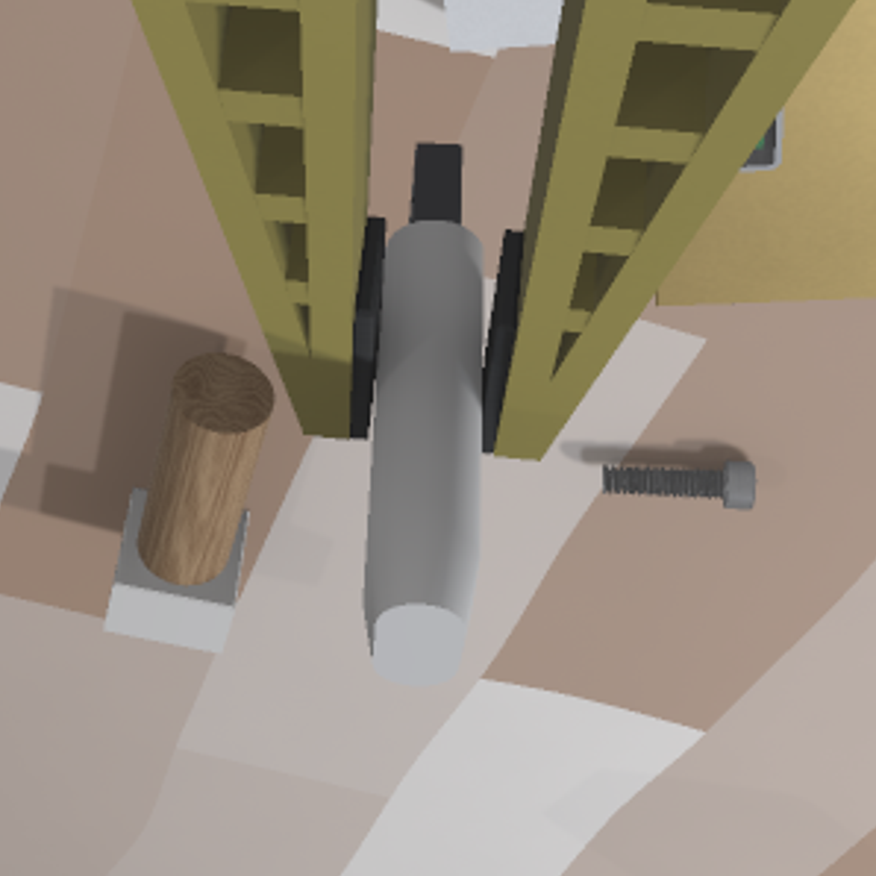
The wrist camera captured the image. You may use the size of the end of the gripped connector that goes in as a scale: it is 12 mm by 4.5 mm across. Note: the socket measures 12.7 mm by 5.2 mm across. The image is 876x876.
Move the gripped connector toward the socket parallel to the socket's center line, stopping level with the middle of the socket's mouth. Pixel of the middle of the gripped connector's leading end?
(437, 152)
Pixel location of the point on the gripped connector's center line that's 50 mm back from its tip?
(418, 623)
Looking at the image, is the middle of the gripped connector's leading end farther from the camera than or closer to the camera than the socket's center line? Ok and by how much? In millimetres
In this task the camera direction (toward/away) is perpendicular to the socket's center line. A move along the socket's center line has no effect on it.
Farther, 3 mm
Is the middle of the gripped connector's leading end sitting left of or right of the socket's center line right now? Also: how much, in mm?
Left, 30 mm
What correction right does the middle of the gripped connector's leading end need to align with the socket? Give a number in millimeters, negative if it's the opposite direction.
30
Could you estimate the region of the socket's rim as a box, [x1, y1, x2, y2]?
[719, 62, 778, 167]
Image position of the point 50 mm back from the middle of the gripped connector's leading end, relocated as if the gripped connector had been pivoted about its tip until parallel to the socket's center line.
(402, 608)
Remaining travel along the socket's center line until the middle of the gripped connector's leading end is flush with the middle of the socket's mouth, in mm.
5 mm
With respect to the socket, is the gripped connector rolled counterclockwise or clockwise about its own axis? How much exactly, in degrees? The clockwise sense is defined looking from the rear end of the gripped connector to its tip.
Clockwise, 10°
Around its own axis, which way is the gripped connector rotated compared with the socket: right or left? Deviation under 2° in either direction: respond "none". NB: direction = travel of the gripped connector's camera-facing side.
Right
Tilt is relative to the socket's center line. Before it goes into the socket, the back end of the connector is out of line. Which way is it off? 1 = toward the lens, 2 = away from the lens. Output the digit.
2
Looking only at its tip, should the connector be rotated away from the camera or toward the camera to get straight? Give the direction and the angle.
Away from the camera, 3°
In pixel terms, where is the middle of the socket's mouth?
(748, 116)
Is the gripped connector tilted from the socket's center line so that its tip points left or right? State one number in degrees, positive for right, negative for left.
-1
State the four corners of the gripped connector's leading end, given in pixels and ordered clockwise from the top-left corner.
(416, 140), (463, 143), (453, 229), (408, 226)
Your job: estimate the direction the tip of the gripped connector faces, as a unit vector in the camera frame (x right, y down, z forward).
[0.09, -0.78, 0.62]
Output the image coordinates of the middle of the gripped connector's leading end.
(434, 185)
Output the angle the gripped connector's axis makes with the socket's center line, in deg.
3°
